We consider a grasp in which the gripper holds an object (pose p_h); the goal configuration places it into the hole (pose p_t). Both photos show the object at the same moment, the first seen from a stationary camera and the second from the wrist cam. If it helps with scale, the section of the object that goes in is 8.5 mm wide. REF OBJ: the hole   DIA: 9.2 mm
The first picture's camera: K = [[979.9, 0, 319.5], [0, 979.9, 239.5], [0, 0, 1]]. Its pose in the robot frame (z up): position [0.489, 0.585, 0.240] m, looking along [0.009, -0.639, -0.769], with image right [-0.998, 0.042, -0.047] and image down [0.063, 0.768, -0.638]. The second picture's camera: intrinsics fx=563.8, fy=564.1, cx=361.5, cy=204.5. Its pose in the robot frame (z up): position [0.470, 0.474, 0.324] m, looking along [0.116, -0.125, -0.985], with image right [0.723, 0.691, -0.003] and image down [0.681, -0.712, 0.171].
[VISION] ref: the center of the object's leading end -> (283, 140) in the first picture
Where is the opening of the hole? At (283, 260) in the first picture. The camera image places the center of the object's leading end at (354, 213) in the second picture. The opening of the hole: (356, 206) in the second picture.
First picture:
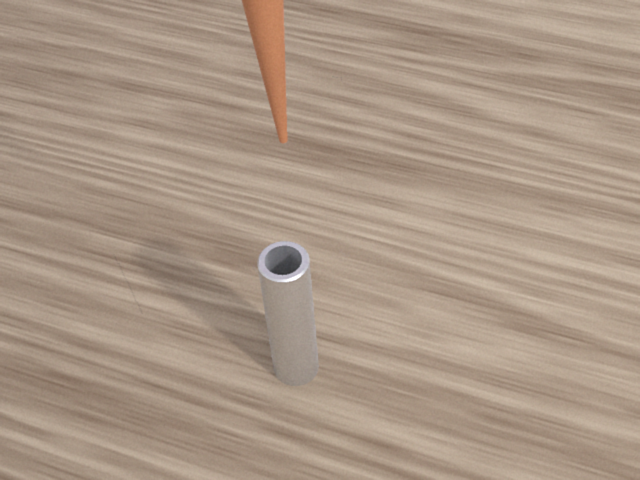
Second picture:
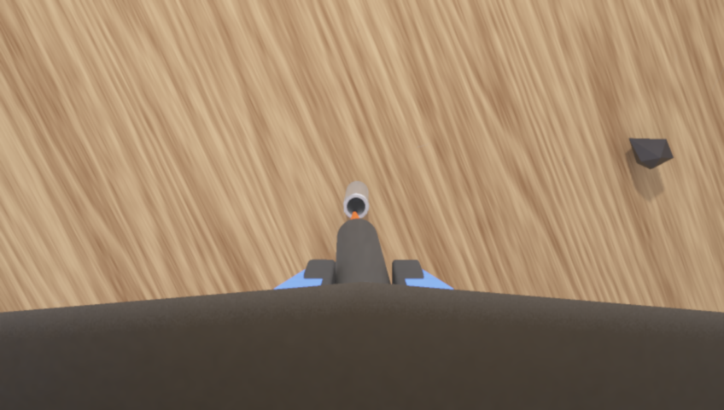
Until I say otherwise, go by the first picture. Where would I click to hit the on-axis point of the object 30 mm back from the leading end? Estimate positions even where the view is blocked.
(266, 25)

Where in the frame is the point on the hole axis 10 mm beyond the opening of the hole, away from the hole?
(280, 233)

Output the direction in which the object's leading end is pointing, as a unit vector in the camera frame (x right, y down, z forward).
[0.07, 0.62, 0.78]

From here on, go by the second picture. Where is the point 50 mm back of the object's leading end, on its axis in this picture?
(357, 242)

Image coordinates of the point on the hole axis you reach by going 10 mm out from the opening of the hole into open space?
(355, 210)

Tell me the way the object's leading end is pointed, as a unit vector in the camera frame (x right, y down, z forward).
[-0.03, -0.17, 0.98]

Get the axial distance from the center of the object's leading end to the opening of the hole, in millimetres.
43.5 mm

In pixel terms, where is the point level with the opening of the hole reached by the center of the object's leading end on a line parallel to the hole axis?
(356, 197)

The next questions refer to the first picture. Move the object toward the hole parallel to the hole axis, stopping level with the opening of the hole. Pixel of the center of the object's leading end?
(297, 270)

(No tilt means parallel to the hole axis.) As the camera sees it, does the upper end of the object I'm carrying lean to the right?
No

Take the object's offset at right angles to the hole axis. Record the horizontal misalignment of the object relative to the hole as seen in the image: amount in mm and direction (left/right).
3.0 mm right

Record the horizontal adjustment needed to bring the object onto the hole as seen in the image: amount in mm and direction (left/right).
3.0 mm left

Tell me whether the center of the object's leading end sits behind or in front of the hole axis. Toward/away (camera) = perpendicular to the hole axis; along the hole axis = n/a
In front
